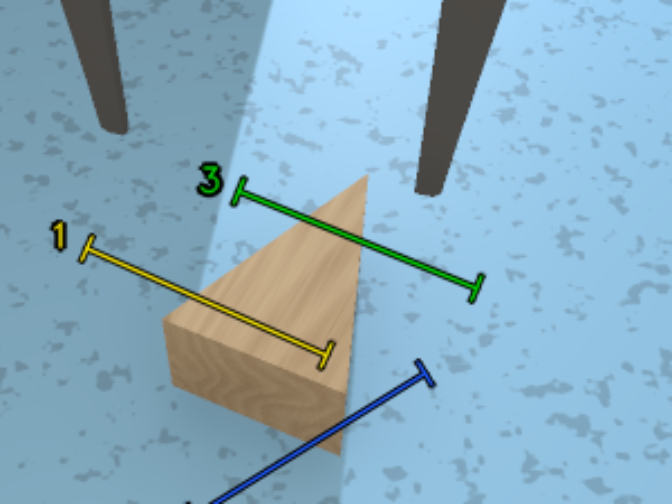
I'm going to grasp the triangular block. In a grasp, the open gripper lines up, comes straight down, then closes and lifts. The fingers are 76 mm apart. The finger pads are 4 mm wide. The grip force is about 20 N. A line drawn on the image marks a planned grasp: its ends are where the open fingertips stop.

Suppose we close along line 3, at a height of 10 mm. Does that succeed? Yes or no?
Yes
